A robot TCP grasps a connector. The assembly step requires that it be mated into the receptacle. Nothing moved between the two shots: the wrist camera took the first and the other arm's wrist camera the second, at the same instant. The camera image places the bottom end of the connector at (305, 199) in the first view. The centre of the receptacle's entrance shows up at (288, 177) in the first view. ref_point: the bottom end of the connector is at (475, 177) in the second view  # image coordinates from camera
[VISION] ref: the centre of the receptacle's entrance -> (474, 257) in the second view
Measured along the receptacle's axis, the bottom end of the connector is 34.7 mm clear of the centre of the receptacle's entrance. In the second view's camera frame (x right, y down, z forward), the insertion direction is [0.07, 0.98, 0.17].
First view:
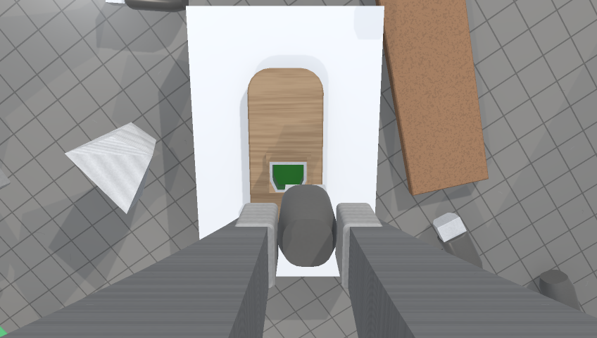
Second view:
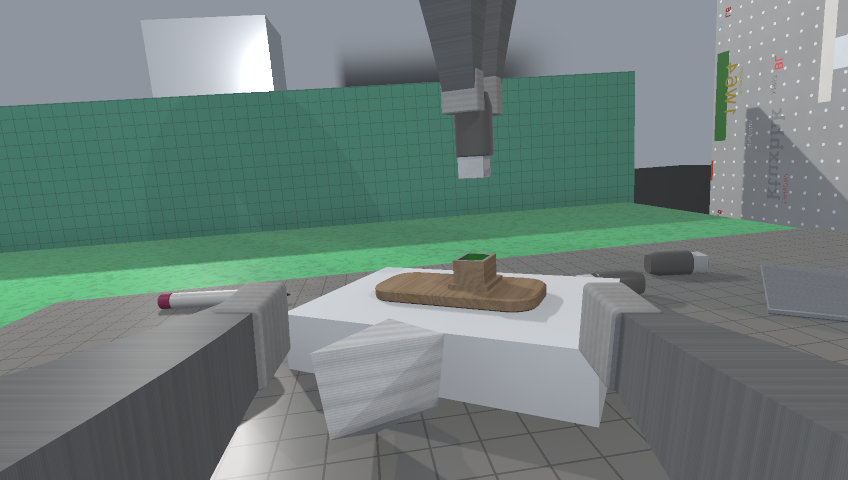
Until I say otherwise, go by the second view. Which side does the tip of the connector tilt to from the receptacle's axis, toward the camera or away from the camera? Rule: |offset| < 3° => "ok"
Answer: ok

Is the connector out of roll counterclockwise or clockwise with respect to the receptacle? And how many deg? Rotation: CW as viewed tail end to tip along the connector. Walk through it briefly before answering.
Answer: Across its tip, its midline runs from (464, 177) to (487, 177)
Matched to the receptacle, that would run from (464, 177) to (487, 177)
So it's rolled about 0°
Final answer: 0°

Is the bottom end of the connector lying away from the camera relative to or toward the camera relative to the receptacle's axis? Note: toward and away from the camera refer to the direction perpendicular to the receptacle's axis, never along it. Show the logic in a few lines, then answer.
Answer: The second view: tip at (475, 177), receptacle at (474, 257)
The first view: tip at (305, 199), receptacle at (288, 177)
Let g be the gap along the axis, d the offset away from the second view's camera, and s the offset to the right in the second view
s ≈ 2.2 mm
In the second view it looks 35.3 mm out along the axis: 0.98 g + 0.21 d = 35.3
In the first view it looks 6.5 mm across the axis (right is positive): 0.89 d + 0.45 s = 6.5
Solving: g = 34.7 mm, d = 6.2 mm
Final answer: Away

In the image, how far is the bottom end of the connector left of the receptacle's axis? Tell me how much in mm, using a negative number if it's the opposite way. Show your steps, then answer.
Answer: Tip at (475, 177), receptacle at (474, 257)
Gap along the axis ≈ 34.7 mm
Pushed straight in, it lands at (479, 253)
Its miss has a component of 4.8 px right
Scale that way ≈ 2.23 px/mm
Offset = 4.8 / 2.23 = 2.2 mm
Final answer: -2.2
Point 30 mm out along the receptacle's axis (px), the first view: (286, 196)
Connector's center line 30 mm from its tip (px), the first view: (307, 233)
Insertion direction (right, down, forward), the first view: [0.00, -0.20, 0.98]
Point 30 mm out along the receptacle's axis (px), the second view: (471, 189)
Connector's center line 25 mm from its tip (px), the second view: (473, 119)
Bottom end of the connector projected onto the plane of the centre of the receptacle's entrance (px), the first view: (303, 176)
